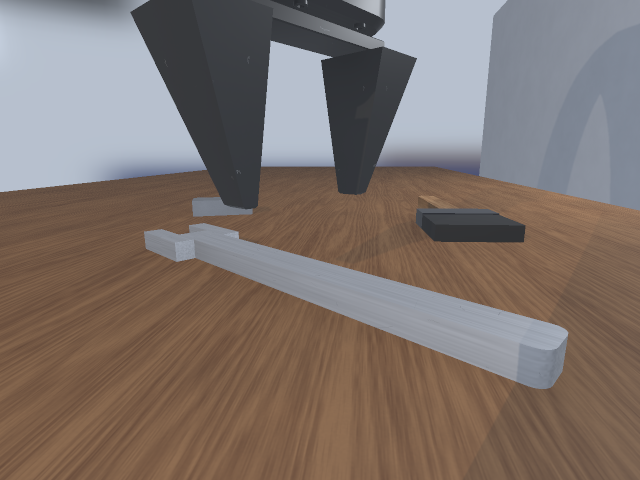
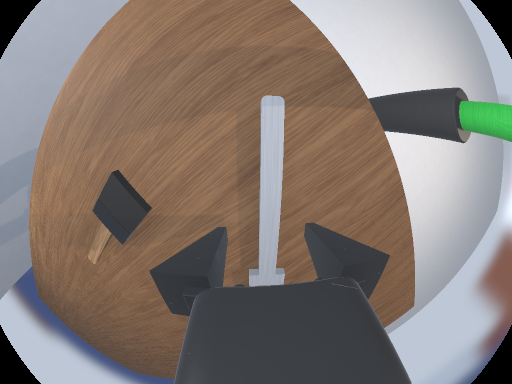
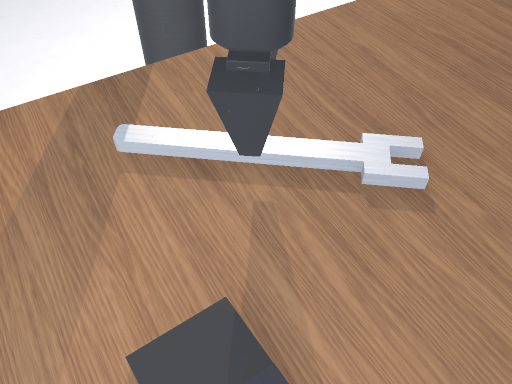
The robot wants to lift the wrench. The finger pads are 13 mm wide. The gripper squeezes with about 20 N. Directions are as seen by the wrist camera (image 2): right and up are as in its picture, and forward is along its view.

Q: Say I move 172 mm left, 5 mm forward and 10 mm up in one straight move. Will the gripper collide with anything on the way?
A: No
